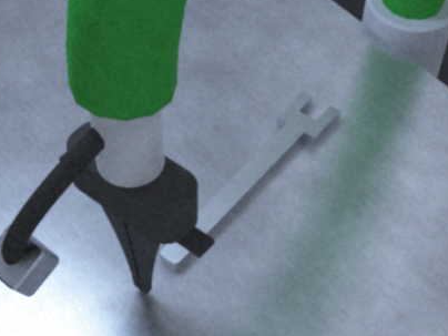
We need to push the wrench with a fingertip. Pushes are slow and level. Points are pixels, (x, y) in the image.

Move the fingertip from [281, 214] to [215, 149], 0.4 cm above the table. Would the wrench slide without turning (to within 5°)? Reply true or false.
false
